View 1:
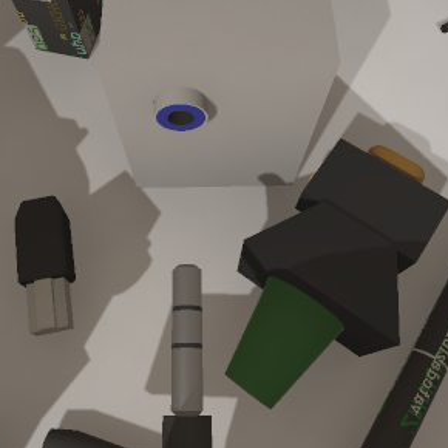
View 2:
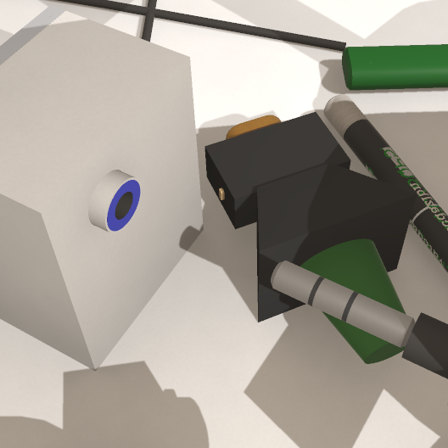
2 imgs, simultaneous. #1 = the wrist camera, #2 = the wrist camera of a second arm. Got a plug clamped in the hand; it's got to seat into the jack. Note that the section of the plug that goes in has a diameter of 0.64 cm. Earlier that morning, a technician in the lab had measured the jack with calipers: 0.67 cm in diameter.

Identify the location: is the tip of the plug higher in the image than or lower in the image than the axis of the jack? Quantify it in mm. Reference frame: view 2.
0 mm
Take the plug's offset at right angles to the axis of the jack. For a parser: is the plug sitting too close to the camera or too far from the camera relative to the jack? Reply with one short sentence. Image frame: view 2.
It is too far from the camera.
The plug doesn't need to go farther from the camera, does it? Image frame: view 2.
No, it doesn't.
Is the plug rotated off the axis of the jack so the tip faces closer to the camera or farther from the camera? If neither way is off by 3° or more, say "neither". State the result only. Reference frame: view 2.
neither
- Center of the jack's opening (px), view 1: (180, 118)
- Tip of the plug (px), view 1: (186, 266)
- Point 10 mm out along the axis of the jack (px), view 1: (180, 154)
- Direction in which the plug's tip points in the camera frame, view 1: [0.00, -0.92, 0.38]
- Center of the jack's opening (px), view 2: (124, 205)
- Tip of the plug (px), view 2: (275, 272)
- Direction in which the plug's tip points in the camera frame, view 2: [-0.87, -0.38, 0.30]
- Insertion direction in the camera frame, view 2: [-0.87, -0.38, 0.30]
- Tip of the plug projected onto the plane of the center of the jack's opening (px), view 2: (128, 205)
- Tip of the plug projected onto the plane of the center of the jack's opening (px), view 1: (186, 121)
